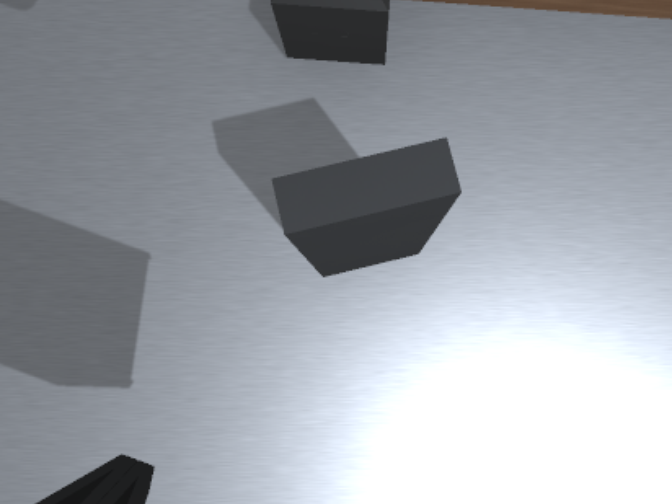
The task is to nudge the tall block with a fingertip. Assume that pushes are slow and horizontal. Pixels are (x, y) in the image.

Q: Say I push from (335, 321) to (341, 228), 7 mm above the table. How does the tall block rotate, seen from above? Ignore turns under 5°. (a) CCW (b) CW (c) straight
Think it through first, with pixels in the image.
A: In the image, it goes mostly up.
The center of mass is at (366, 227). Projected to the push's height, it's at (367, 248).
The push's line passes left of the center of mass.
Pushing up, left of the center of mass, turns it clockwise.
Answer: b
